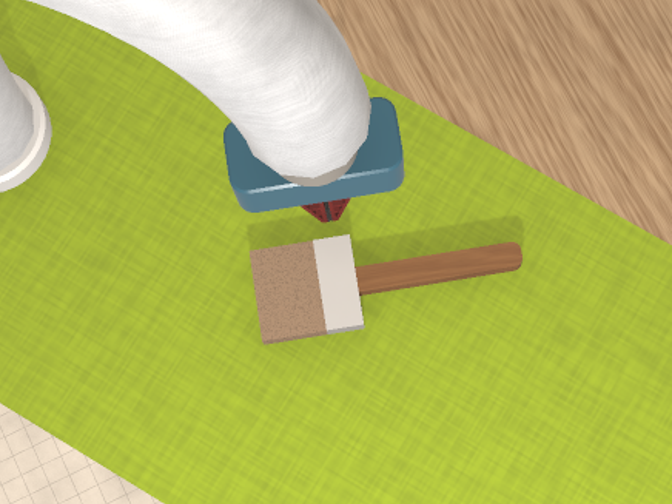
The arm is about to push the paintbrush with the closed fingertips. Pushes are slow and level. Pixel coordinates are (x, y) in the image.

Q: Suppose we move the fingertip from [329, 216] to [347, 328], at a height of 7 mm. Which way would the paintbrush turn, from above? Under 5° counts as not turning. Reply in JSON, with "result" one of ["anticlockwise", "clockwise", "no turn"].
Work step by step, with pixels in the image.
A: In the image, it goes mostly down.
The center of mass is at [352, 282].
The push's line passes left of the center of mass.
Pushing down, left of the center of mass, turns it counterclockwise.
Answer: {"result": "anticlockwise"}
